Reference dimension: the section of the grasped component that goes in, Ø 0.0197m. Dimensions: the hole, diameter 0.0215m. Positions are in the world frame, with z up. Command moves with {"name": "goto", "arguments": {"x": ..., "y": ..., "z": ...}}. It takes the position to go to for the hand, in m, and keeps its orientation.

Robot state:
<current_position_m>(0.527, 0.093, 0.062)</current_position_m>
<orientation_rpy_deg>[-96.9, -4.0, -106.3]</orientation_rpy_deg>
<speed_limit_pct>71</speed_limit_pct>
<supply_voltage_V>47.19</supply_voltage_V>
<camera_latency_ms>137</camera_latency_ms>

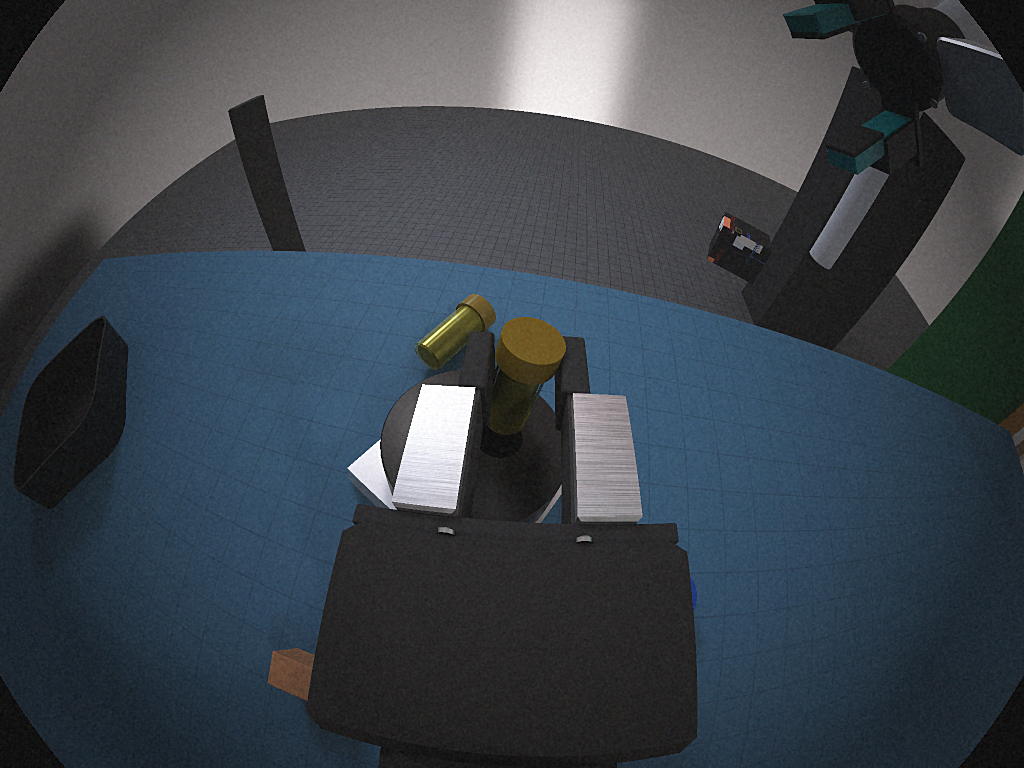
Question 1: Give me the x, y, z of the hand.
(0.527, 0.093, 0.062)

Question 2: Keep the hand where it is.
{"name": "goto", "arguments": {"x": 0.527, "y": 0.093, "z": 0.062}}

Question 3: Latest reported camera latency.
137 ms
